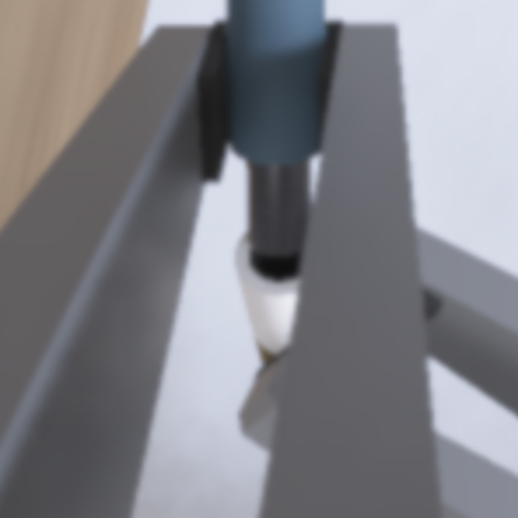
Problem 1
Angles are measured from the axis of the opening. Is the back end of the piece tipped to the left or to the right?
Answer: right

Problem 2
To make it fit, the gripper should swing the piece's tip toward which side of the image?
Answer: Right

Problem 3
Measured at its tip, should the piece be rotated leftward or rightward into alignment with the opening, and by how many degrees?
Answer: Rightward, 11°

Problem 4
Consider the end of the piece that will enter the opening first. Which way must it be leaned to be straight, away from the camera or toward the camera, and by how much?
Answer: Away from the camera, 26°

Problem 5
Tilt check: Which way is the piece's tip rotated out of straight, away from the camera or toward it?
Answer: The tip is rotated 26° toward the camera.
